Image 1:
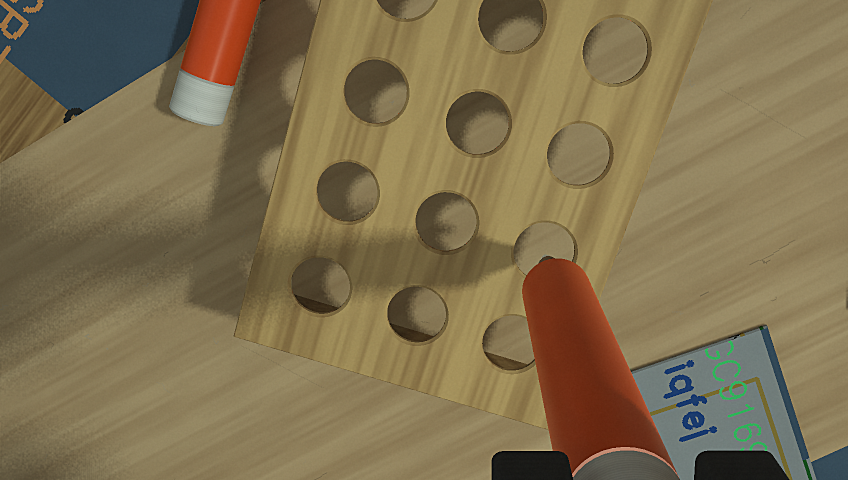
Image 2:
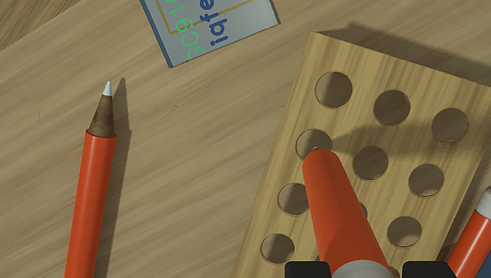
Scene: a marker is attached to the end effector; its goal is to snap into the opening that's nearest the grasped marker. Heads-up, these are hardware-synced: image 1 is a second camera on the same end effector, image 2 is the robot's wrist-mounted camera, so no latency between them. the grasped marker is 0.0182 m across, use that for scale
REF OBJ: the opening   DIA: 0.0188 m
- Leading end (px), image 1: x=545, y=257
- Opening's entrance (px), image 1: x=544, y=252
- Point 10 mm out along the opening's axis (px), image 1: x=547, y=262
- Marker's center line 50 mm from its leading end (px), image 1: x=563, y=314
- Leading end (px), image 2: x=315, y=148
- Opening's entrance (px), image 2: x=314, y=146
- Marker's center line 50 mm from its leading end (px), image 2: x=326, y=181
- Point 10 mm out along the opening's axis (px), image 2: x=316, y=152
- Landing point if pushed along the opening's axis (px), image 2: x=314, y=146
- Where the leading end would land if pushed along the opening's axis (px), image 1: x=544, y=253
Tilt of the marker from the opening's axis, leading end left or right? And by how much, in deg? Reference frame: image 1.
0°
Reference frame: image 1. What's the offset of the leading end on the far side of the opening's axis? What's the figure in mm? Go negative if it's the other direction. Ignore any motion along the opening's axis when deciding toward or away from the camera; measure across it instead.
0.2
